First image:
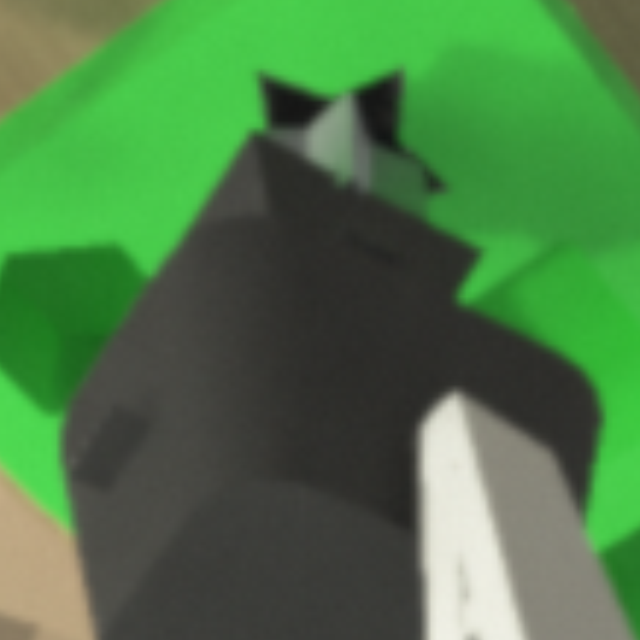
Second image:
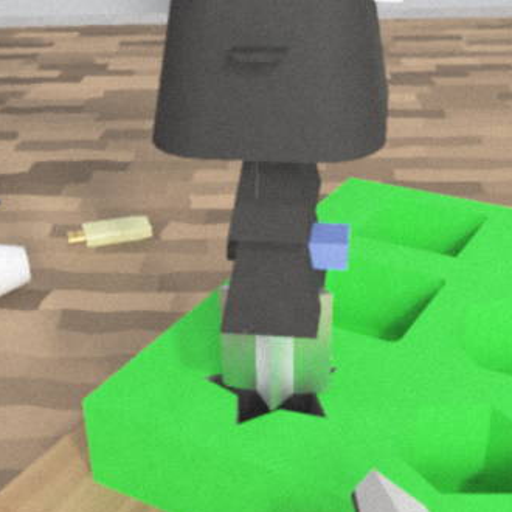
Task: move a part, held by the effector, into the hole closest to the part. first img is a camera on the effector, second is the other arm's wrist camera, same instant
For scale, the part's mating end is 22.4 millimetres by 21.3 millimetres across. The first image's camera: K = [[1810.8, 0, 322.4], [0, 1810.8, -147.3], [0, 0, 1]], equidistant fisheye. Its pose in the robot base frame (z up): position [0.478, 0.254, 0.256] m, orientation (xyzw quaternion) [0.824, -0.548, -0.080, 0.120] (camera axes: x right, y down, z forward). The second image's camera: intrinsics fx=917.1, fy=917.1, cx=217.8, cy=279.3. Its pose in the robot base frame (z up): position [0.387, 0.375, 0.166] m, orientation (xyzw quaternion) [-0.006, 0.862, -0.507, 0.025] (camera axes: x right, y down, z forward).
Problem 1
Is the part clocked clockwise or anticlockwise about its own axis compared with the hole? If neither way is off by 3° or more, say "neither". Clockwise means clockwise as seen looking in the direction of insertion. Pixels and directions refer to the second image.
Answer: Anticlockwise
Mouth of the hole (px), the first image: [333, 159]
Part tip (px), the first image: [328, 171]
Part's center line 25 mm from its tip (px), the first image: [329, 270]
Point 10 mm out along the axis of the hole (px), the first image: [334, 196]
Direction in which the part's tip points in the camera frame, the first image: [0.00, -0.28, 0.96]
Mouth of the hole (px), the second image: [273, 385]
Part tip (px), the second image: [278, 379]
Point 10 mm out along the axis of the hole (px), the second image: [273, 345]
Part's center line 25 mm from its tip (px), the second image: [277, 276]
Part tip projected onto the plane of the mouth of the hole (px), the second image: [278, 386]
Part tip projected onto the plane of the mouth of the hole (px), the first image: [328, 164]
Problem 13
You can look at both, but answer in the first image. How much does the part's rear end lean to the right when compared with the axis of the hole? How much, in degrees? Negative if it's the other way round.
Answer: 0
